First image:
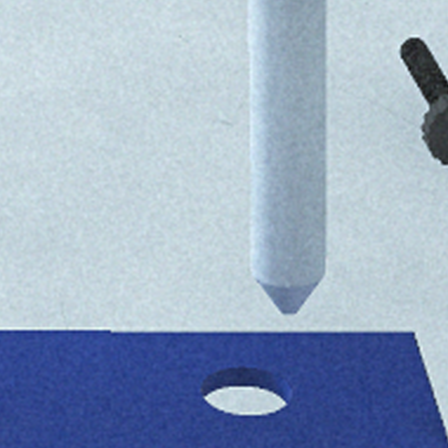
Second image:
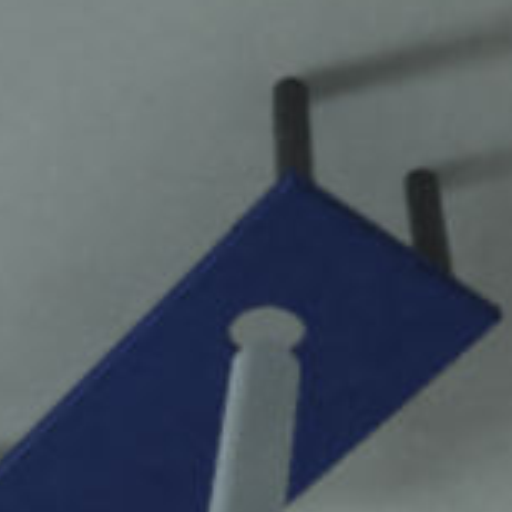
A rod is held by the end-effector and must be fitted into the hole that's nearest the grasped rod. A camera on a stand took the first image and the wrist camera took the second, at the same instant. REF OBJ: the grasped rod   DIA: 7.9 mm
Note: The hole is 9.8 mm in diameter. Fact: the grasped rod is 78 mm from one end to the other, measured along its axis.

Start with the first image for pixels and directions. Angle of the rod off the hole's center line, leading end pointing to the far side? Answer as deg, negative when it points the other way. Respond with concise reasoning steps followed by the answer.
If it were straight, the rod would be seen about 60° from end-on
It's seen about 64° from end-on
Its rear end leans 64 - 60 = 4° to the far side, so its leading end points to the near side
Final answer: -4
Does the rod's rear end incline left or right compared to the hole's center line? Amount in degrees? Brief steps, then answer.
Leading end at (288, 311)
30 mm back along its center line: (288, 46)
If it were straight, that would be at (308, 54)
The difference has a component of 21.3 px left
At about 9.84 px/mm, that's 21.3 / 9.84 = 2.2 mm
Its rear end leans asin(2.2 / 30) = 4° that way, so its leading end points right
Final answer: 4° left
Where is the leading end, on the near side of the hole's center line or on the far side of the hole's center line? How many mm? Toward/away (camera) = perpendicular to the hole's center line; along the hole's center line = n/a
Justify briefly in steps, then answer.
The first image: leading end at (288, 311), hole at (246, 390)
The second image: leading end at (269, 343), hole at (267, 337)
Let g be the gap along the axis, d the offset away from the first image's camera, and s the offset to the right in the first image
s ≈ 4.0 mm
In the first image it looks 8.8 mm out along the axis: 0.85 g + 0.53 d - 0.01 s = 8.8
In the second image it looks 0.7 mm out along the axis: 0.64 g - 0.58 d - 0.51 s = 0.7
Solving: g = 7.9 mm, d = 4.0 mm
Final answer: 4.0 mm to the far side
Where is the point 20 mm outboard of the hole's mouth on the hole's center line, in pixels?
(257, 226)
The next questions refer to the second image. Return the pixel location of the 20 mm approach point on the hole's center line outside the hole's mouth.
(269, 447)
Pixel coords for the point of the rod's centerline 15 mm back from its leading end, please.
(258, 427)
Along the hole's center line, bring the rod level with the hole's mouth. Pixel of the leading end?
(268, 302)
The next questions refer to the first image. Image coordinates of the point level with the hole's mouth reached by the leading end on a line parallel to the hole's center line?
(284, 373)
